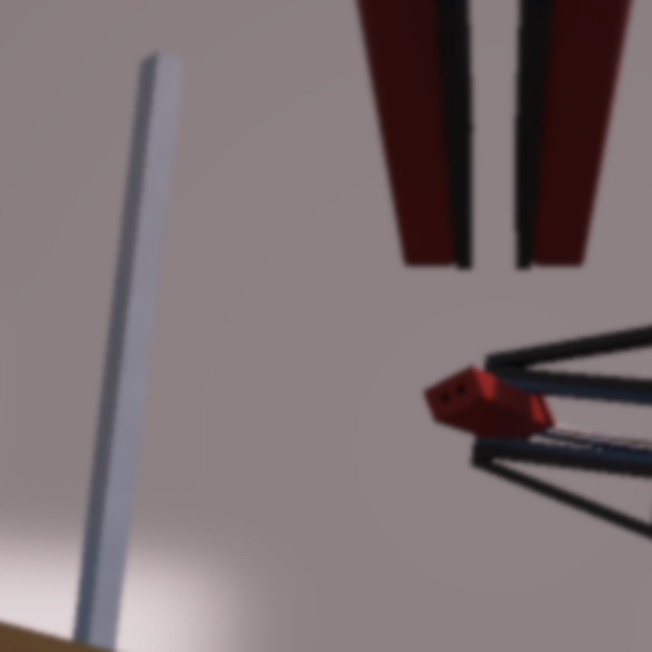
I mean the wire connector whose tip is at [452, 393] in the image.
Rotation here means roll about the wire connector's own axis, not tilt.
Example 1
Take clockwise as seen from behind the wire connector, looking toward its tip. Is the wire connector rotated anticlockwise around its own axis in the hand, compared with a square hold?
No

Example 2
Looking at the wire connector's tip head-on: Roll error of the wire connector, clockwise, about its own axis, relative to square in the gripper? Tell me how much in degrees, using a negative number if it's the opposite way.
-32

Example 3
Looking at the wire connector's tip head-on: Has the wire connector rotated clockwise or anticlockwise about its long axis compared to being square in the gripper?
Anticlockwise
